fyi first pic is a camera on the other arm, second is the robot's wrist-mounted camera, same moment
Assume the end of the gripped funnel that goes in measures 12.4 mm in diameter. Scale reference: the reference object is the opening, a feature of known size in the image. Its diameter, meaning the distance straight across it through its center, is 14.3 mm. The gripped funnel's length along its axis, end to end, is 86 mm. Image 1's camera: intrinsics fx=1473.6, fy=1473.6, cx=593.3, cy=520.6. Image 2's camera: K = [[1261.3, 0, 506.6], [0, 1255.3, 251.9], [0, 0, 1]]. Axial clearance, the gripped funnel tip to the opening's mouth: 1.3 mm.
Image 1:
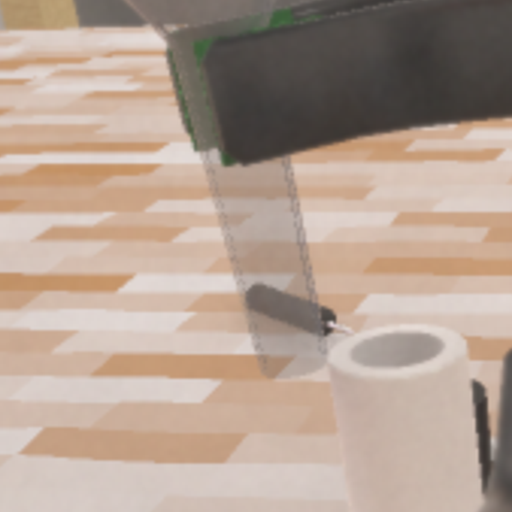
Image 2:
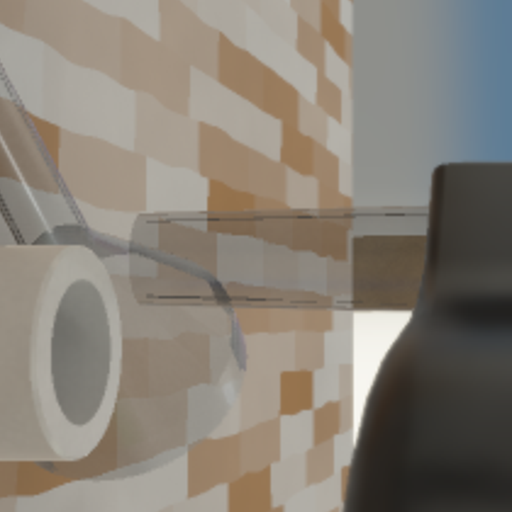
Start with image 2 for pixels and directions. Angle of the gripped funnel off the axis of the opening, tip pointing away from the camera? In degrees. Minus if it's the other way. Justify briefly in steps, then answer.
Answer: If it were straight, the gripped funnel would be seen about 70° from end-on
It's seen about 74° from end-on
Its rear end leans 74 - 70 = 4° farther from the camera, so its tip points closer to the camera
Final answer: -4

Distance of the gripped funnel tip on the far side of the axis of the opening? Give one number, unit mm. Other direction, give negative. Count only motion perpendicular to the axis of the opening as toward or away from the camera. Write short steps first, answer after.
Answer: Image 2: tip at (142, 259), opening at (82, 352)
Image 1: tip at (295, 365), opening at (397, 349)
Let g be the gap along the axis, d the offset away from image 2's camera, and s the offset downward in image 2
s ≈ -9.5 mm
In image 2 it looks 5.9 mm out along the axis: 0.92 g + 0.39 d + 0.02 s = 5.9
In image 1 it looks -14.9 mm across the axis (right is positive): -0.95 d + 0.31 s = -14.9
Solving: g = 1.3 mm, d = 12.6 mm
Final answer: +12.6

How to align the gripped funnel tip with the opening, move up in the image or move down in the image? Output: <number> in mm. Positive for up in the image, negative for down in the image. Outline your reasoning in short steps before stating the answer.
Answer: Tip at (142, 259), opening at (82, 352)
Gap along the axis ≈ 1.3 mm
Pushed straight in, it lands at (130, 259)
Its miss has a component of 92.1 px up in the image
Scale that way ≈ 9.71 px/mm
Offset = 92.1 / 9.71 = 9.5 mm
Final answer: -9.5

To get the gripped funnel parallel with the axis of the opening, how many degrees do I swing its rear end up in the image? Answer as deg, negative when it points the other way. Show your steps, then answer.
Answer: Tip at (142, 259)
20 mm back along its center line: (328, 259)
If it were straight, that would be at (325, 256)
The difference has a component of 1.9 px down in the image
At about 9.29 px/mm, that's 1.9 / 9.29 = 0.2 mm
Its rear end leans asin(0.2 / 20) = 1° that way, so its tip points up in the image
Final answer: +1
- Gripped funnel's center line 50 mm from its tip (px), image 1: (211, 7)
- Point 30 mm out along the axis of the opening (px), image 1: (371, 150)
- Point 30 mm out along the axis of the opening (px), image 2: (387, 349)
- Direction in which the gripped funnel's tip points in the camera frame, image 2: [-1.00, 0.00, 0.00]
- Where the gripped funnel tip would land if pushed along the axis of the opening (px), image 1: (296, 373)

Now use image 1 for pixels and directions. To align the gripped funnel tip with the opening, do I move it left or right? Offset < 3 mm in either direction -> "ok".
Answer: Right
